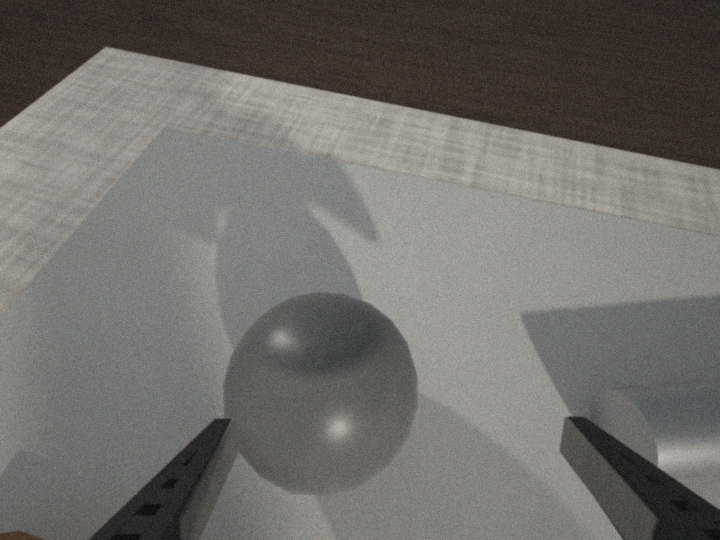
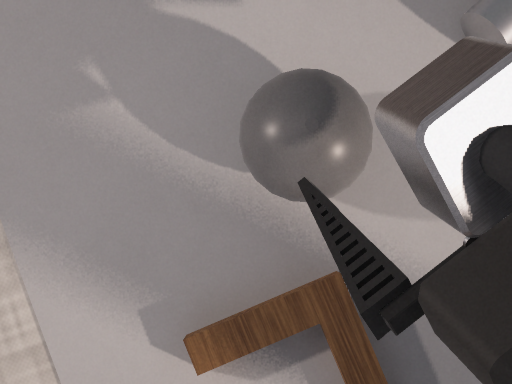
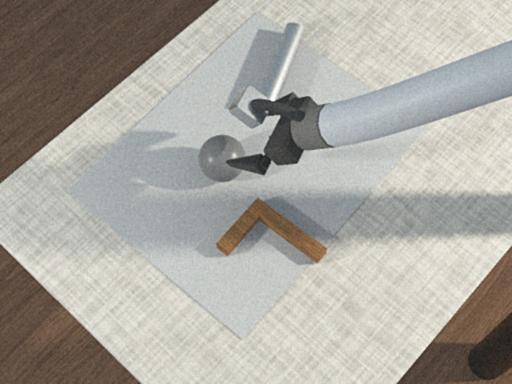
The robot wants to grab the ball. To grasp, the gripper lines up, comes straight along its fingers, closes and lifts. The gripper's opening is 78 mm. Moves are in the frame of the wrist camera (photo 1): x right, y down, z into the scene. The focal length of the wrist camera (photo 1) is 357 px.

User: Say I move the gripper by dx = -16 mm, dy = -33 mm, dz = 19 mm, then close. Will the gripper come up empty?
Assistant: Yes.

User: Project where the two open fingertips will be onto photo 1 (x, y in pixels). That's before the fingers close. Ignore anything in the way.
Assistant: (206, 292) and (472, 292)

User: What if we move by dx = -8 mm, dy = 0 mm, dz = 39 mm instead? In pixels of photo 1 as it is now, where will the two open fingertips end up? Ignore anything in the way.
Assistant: (253, 383) and (476, 382)
